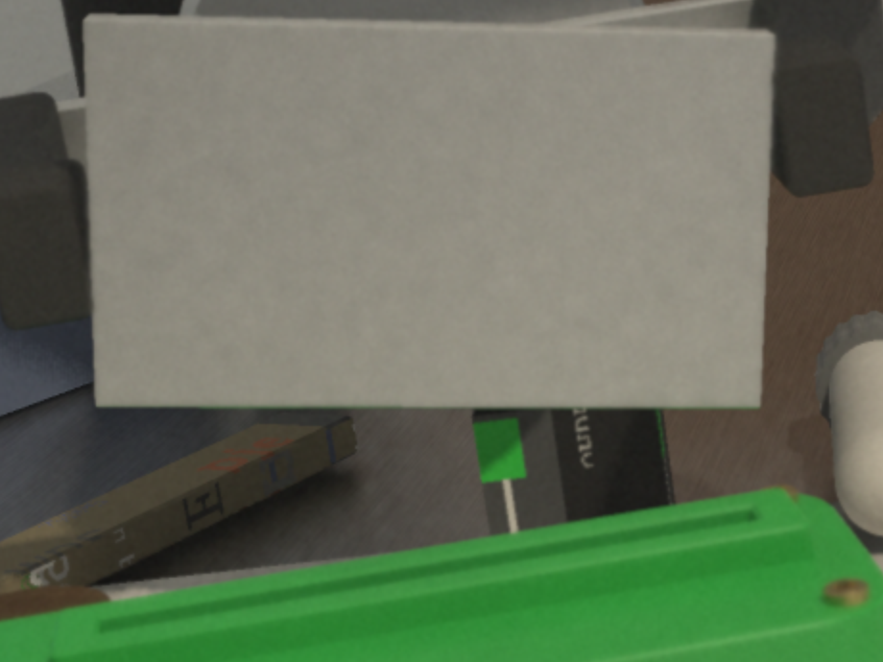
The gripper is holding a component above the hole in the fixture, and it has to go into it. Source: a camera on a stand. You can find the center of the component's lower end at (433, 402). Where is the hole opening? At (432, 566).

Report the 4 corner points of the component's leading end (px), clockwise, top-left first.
(100, 396), (753, 398), (760, 408), (95, 407)

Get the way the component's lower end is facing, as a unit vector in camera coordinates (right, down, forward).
[-0.04, 0.96, 0.28]

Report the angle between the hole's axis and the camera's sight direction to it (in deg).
72.2

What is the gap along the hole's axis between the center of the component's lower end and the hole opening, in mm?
16.3

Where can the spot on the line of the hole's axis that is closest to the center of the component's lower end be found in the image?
(408, 420)

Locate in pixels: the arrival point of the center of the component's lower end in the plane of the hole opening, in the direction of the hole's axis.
(456, 546)

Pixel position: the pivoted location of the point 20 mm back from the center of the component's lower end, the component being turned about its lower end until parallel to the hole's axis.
(403, 219)

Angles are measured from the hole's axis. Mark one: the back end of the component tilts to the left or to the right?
right

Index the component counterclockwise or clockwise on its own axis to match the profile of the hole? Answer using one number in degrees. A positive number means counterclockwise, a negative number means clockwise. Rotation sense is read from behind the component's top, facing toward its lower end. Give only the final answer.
2.6

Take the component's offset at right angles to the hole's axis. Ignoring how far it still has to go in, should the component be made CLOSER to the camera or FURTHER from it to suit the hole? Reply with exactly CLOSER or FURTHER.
CLOSER

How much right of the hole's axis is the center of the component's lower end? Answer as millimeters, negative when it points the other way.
2.8

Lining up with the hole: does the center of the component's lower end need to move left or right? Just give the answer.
left
